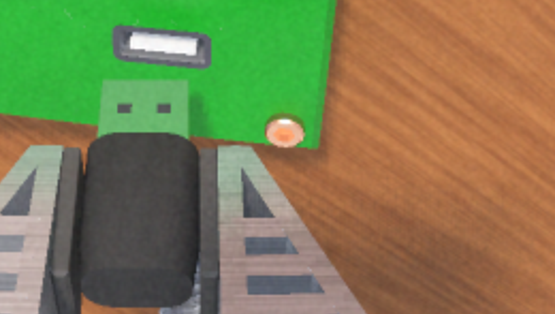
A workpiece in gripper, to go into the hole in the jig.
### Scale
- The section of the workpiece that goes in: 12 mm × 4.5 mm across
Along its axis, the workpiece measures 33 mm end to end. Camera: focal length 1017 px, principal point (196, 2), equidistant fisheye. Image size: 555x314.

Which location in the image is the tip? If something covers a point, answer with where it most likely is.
(146, 90)

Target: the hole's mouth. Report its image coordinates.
(161, 47)

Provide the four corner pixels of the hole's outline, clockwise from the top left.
(118, 30), (204, 38), (203, 63), (120, 55)

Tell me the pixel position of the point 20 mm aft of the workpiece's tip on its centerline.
(140, 202)

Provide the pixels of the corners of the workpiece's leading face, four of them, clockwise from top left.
(102, 78), (189, 78), (189, 101), (104, 101)

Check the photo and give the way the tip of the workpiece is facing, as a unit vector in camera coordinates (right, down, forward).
[0.00, -0.65, 0.76]

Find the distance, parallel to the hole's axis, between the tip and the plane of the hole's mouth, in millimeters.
8.5 mm

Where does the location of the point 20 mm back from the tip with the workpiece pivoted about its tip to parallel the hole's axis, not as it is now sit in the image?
(117, 200)

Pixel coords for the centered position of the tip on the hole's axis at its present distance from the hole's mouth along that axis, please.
(151, 88)

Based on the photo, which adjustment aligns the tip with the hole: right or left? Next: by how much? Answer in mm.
0.6 mm right

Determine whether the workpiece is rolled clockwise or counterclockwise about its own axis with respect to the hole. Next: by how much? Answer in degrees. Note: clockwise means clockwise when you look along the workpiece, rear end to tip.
0°

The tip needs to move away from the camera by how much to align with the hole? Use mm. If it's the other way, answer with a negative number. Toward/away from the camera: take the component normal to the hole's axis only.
-0.6

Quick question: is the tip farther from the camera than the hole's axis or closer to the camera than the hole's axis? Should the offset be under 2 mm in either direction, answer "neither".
neither
